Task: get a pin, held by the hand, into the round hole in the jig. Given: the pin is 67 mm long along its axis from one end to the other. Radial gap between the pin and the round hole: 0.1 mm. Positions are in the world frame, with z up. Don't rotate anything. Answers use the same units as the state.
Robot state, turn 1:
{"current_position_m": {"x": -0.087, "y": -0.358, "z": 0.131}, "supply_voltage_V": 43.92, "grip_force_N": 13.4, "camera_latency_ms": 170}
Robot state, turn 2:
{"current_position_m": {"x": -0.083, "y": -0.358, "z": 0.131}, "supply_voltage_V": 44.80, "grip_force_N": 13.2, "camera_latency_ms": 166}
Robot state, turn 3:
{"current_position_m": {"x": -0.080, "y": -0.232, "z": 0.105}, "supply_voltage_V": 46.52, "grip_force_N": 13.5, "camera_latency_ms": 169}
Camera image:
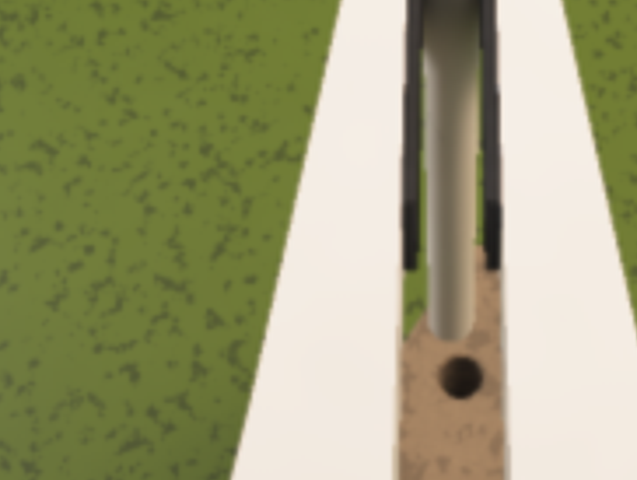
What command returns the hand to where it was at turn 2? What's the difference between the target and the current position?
{"x": -0.003, "y": -0.126, "z": 0.026}
